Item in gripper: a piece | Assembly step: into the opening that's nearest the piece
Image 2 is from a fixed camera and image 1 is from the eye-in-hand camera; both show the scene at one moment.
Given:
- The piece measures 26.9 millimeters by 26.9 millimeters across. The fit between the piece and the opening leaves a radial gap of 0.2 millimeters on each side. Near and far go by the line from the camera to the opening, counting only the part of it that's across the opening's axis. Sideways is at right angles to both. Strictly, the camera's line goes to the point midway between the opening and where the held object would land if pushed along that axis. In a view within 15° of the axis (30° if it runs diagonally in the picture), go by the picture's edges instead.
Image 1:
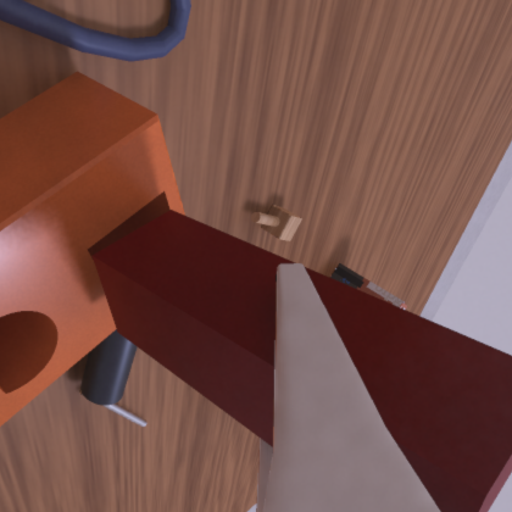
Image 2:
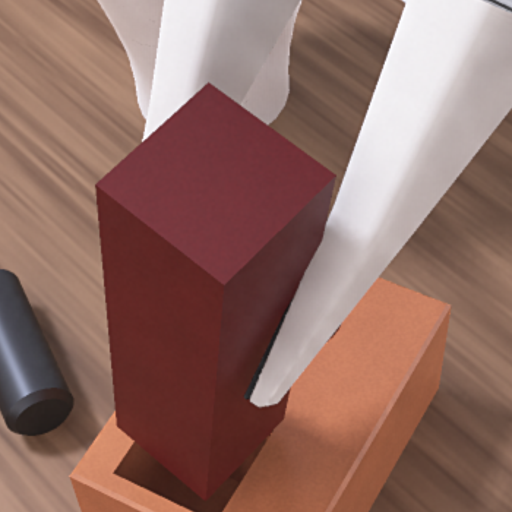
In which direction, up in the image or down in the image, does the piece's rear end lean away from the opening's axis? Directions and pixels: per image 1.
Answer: up
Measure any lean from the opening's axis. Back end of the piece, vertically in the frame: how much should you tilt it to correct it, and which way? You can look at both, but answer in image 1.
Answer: 7°, down
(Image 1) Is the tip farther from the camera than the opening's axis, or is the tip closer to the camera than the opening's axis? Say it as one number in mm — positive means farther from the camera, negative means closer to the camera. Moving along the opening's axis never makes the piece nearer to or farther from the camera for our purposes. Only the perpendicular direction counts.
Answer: -1
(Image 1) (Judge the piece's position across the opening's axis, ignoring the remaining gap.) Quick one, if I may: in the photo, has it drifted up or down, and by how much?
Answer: Down, 4 mm
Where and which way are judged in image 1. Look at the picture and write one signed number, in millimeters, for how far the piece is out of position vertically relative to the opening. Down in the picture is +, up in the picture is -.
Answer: +4 mm
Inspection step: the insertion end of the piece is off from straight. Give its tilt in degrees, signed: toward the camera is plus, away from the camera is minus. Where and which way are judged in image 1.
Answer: -7°
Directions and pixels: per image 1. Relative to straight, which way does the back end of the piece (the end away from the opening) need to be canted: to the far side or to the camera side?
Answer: Far side
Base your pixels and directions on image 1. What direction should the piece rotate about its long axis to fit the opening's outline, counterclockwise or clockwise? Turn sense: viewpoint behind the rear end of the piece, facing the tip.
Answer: counterclockwise
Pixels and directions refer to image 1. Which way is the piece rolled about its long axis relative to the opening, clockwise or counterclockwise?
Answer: clockwise
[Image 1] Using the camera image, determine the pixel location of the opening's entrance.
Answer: (140, 251)
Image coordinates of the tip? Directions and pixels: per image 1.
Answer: (143, 271)
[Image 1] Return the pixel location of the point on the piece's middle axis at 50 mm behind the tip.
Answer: (284, 353)
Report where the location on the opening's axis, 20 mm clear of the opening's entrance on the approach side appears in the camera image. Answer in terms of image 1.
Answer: (185, 287)
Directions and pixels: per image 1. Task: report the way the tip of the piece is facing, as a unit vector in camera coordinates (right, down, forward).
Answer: [-0.69, -0.39, 0.61]
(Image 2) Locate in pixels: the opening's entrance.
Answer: (193, 451)
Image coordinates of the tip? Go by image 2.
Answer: (200, 422)
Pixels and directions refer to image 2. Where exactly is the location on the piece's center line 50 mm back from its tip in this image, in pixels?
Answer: (207, 317)
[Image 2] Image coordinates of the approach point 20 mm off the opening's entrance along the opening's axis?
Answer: (186, 404)
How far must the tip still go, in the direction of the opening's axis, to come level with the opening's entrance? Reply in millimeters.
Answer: 7 mm
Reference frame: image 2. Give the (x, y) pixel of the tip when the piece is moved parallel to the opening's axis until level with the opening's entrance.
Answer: (202, 437)
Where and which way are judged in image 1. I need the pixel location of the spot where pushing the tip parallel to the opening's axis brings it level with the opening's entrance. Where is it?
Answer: (129, 260)
